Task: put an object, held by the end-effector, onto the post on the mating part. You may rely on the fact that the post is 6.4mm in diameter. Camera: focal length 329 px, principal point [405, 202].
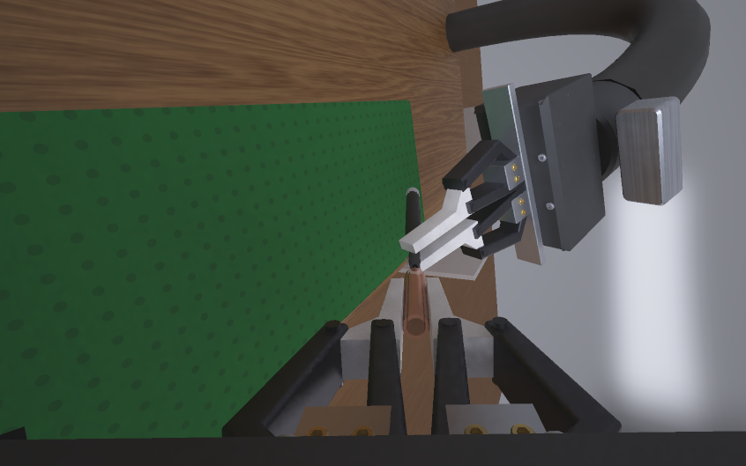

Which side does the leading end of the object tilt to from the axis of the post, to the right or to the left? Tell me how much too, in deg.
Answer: 0°
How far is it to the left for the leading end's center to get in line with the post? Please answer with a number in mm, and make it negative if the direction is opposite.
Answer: 0.0
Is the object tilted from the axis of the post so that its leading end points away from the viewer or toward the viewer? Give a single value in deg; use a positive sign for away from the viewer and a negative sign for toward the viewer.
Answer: 8
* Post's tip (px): [414, 267]
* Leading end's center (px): [414, 276]
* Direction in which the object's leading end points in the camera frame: [0.02, -0.19, 0.98]
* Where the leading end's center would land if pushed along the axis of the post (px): [414, 267]
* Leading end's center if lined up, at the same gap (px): [415, 276]
